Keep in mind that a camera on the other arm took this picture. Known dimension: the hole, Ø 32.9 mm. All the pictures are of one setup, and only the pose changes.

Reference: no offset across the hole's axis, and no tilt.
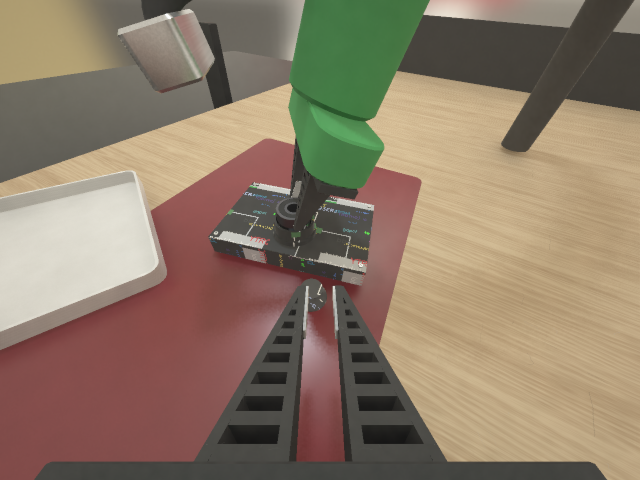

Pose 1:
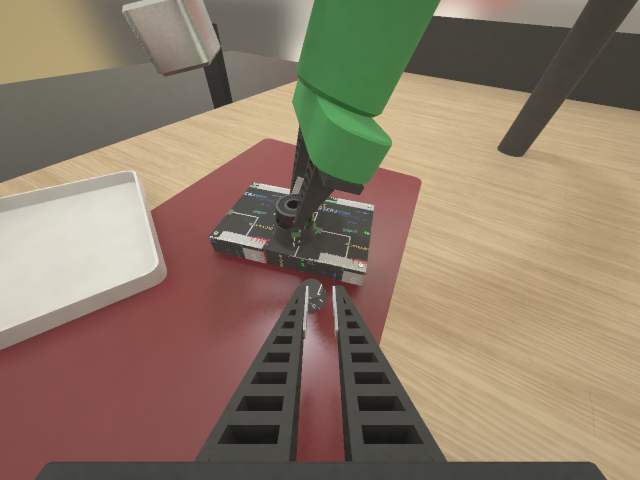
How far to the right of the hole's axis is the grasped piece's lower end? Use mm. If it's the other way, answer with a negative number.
0
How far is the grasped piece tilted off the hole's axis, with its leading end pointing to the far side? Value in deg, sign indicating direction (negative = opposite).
0
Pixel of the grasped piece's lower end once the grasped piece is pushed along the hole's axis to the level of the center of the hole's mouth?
(294, 218)
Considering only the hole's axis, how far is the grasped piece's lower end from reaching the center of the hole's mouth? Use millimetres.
6 mm

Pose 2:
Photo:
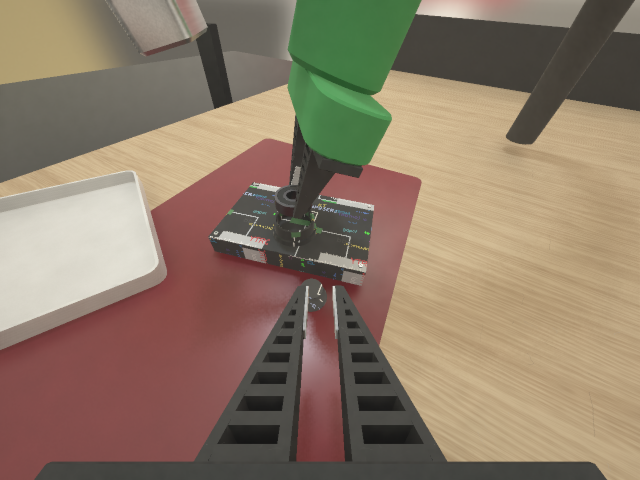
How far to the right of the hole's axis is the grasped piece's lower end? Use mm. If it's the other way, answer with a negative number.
0
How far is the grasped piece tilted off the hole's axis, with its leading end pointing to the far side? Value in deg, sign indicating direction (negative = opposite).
0
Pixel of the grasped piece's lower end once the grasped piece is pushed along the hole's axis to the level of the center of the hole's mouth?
(294, 217)
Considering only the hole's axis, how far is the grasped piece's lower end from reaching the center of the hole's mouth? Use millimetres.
16 mm

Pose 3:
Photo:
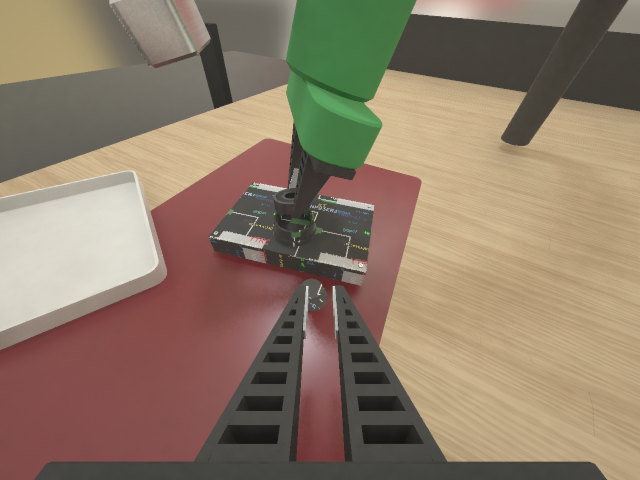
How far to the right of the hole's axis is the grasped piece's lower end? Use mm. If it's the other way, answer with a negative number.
-1
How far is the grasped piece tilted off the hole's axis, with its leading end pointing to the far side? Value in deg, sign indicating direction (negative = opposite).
-11
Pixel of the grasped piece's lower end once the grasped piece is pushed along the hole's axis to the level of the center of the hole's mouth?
(292, 214)
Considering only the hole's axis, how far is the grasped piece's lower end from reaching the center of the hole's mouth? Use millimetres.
10 mm

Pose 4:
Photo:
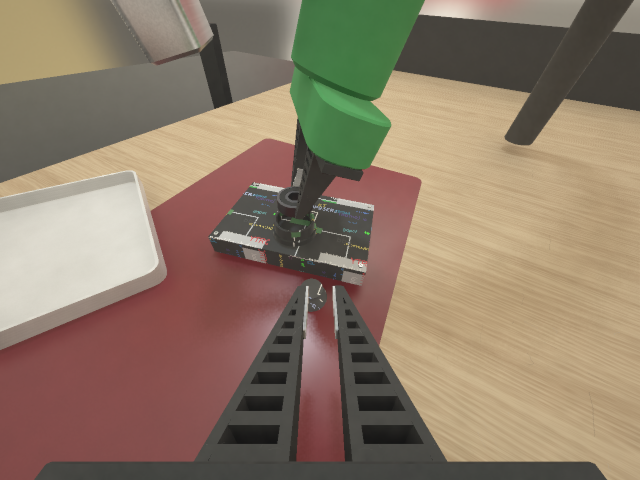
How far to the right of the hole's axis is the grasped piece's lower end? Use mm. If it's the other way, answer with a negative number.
2
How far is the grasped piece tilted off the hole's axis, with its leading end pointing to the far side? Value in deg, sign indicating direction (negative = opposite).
0
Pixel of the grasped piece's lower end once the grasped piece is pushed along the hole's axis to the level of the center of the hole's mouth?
(295, 215)
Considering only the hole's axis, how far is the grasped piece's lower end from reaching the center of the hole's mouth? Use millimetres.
12 mm
